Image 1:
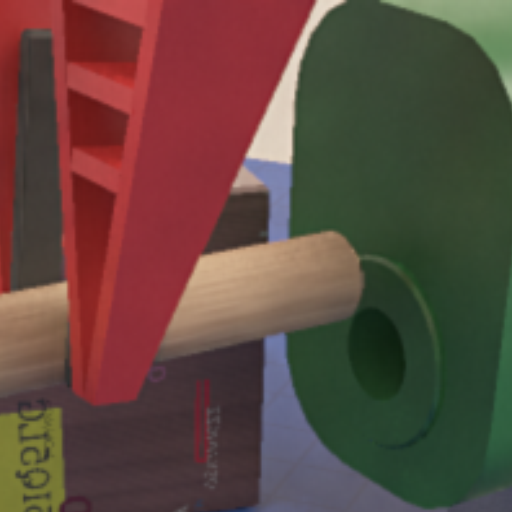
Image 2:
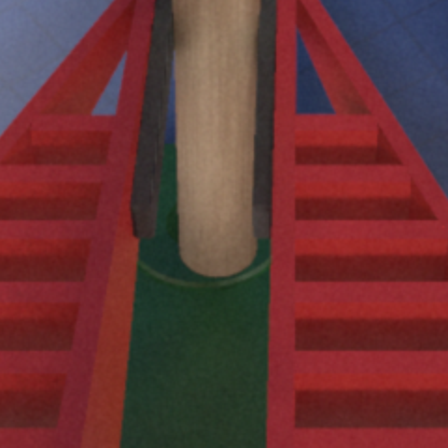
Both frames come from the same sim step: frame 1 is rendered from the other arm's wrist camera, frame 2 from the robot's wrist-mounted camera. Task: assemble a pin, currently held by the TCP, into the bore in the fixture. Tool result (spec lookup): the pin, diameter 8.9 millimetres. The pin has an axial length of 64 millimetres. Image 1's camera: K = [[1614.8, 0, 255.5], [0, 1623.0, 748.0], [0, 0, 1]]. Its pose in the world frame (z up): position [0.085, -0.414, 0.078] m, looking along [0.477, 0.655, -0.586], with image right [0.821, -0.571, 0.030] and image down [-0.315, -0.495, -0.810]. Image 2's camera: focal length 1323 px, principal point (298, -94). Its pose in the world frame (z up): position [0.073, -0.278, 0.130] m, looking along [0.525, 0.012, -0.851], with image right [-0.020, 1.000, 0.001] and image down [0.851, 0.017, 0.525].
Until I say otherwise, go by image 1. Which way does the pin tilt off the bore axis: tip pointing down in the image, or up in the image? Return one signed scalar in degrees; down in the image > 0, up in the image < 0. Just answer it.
1

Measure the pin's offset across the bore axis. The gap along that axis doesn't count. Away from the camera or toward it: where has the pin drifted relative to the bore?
Toward it

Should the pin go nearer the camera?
No

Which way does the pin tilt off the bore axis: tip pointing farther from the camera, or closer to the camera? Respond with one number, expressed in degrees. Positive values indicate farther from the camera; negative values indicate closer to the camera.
0
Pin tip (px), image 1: (344, 274)
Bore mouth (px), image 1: (376, 354)
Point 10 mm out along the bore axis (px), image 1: (300, 373)
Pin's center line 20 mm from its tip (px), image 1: (182, 308)
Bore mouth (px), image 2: (206, 221)
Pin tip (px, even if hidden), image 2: (218, 254)
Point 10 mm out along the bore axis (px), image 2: (204, 160)
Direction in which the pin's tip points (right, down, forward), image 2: [-0.03, 0.85, 0.53]
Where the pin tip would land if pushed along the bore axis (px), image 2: (218, 275)
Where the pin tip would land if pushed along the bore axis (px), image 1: (370, 268)
